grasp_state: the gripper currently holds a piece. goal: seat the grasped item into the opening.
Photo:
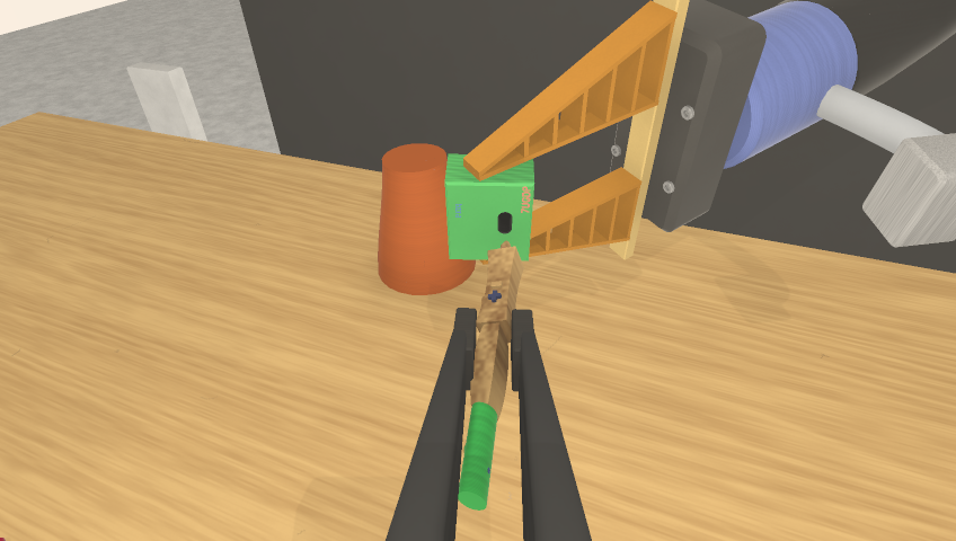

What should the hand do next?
Tilt the piece's rear end 6 degrees right, pivoting on its tip. Twist it 18 degrees clockwise, as seen from its rear end. Move the piece 0.10 cm left and 0.58 cm towards the camera. Then slide it straight in.

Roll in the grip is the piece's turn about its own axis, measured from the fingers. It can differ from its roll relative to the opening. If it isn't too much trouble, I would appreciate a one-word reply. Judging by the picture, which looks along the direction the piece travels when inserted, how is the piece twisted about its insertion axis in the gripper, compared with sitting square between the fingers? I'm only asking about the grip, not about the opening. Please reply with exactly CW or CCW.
CCW

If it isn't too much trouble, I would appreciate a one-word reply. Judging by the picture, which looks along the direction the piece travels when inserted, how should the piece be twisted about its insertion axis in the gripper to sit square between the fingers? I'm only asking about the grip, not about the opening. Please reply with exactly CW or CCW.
CW
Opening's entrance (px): [504, 223]
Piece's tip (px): [507, 246]
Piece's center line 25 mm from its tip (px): [500, 302]
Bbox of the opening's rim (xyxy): [498, 212, 511, 232]
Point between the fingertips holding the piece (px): [493, 327]
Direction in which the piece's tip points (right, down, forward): [0.13, -0.71, 0.69]
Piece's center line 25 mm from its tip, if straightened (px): [507, 302]
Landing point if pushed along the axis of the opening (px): [507, 235]
